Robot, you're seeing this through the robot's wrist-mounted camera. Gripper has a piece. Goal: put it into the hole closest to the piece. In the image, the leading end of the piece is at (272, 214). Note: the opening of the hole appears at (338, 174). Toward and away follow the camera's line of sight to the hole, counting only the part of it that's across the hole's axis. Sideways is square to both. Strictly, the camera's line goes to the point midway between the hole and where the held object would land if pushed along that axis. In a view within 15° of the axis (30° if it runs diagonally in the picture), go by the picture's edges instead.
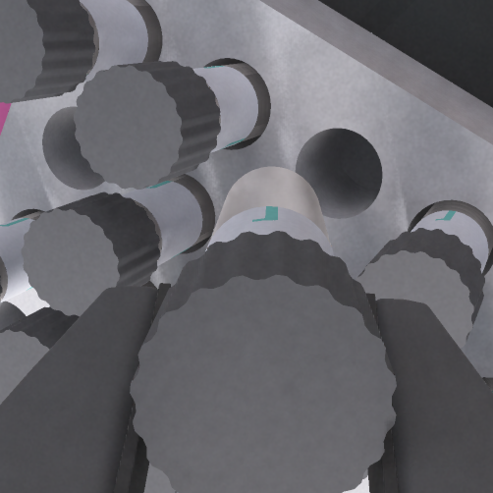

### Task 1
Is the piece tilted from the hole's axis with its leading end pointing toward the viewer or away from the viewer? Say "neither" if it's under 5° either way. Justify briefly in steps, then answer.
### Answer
Leading end at (272, 214)
50 mm back along its center line: (267, 307)
If it were straight, that would be at (104, 318)
The difference has a component of 128.8 px toward the viewer
At about 8.84 px/mm, that's 128.8 / 8.84 = 14.6 mm
Its back end leans asin(14.6 / 50) = 17° that way, so its leading end points away from the viewer
Final answer: away

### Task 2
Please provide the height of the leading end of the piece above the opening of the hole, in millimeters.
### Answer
38.3

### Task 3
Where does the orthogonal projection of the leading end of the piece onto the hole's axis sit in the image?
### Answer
(272, 215)

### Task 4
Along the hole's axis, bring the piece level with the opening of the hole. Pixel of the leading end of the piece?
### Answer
(338, 174)
